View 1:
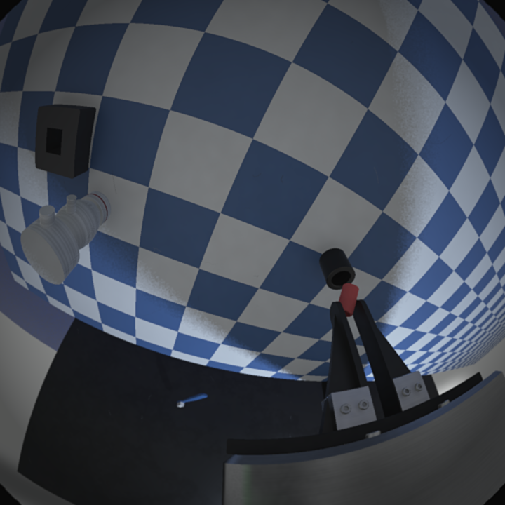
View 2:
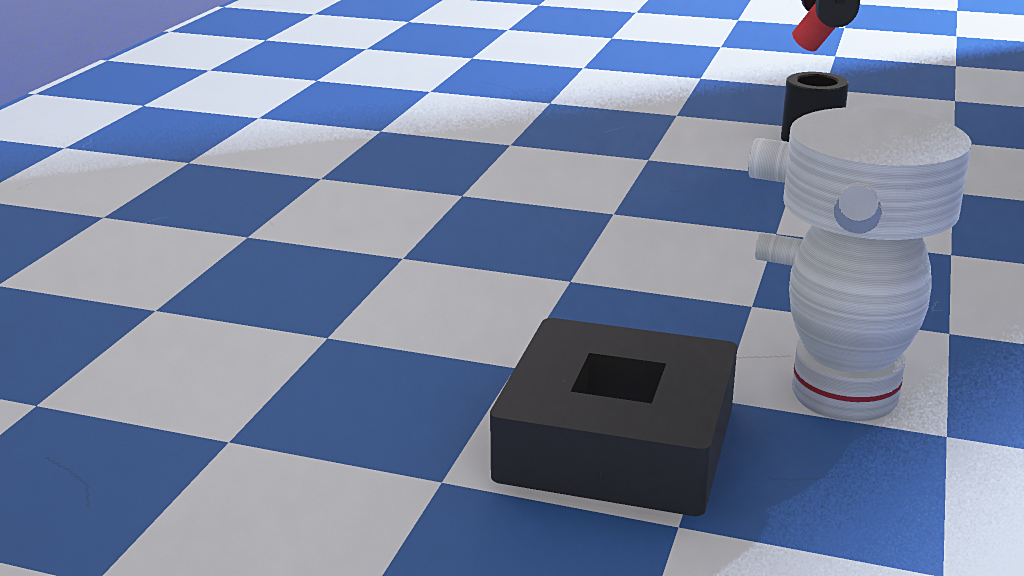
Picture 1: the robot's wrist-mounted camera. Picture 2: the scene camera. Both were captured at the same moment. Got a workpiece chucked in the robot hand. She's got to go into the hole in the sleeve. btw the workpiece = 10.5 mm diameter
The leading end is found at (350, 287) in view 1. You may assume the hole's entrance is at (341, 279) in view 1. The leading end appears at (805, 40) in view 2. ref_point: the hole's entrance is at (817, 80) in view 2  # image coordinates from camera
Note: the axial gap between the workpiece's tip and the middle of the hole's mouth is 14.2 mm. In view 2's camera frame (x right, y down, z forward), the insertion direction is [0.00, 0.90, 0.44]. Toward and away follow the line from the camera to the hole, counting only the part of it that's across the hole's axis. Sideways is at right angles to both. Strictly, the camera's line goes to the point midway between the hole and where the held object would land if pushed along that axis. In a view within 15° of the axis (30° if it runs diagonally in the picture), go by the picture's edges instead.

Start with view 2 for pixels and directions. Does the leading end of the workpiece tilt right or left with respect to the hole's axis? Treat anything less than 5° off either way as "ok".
left
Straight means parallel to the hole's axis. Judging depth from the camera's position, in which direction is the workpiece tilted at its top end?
Toward the camera's position
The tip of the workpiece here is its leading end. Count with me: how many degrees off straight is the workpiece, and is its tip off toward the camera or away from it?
18.8 degrees, away from the camera.
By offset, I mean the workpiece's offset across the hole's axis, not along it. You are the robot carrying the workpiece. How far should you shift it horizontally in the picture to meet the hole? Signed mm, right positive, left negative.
+5.5 mm
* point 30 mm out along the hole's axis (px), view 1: (356, 314)
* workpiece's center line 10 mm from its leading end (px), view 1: (347, 302)
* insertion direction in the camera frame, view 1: [0.00, -0.58, 0.81]
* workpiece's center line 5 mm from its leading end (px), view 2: (813, 29)
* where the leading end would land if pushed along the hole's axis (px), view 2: (801, 80)
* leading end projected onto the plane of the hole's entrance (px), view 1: (343, 272)
